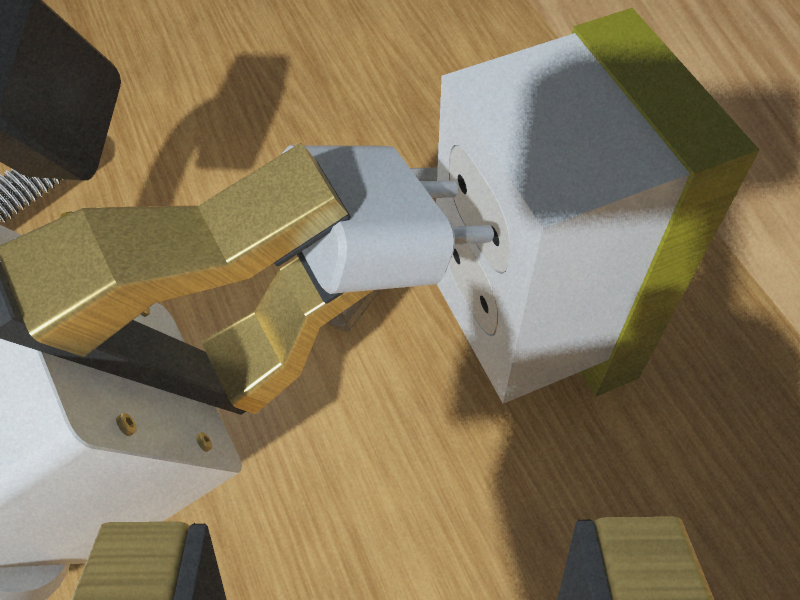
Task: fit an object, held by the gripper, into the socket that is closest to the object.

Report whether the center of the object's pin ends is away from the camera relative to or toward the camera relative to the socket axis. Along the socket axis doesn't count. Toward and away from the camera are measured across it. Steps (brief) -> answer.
Tip at (471, 210), socket at (477, 209)
Gap along the axis ≈ 5.0 mm
Pushed straight in, it lands at (489, 204)
Its miss has a component of 12.7 px toward the camera
Scale that way ≈ 1.3 px/mm
Offset = 12.7 / 1.3 = 9.8 mm
Answer: toward
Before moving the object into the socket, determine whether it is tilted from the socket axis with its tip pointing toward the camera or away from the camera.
away
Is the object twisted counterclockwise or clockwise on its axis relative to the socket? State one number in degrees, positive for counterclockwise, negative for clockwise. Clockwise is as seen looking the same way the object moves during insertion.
10
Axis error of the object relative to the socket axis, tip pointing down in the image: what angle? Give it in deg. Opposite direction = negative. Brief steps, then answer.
Tip at (471, 210)
30 mm back along its center line: (365, 214)
If it were straight, that would be at (361, 250)
The difference has a component of 31.4 px up in the image
At about 4.18 px/mm, that's 31.4 / 4.18 = 7.5 mm
Its rear end leans asin(7.5 / 30) = 14° that way, so its tip points down in the image
Answer: 14
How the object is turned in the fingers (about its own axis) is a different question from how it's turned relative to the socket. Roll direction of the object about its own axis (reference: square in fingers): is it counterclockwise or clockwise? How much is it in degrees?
counterclockwise, 23°
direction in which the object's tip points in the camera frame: [0.87, -0.08, 0.48]
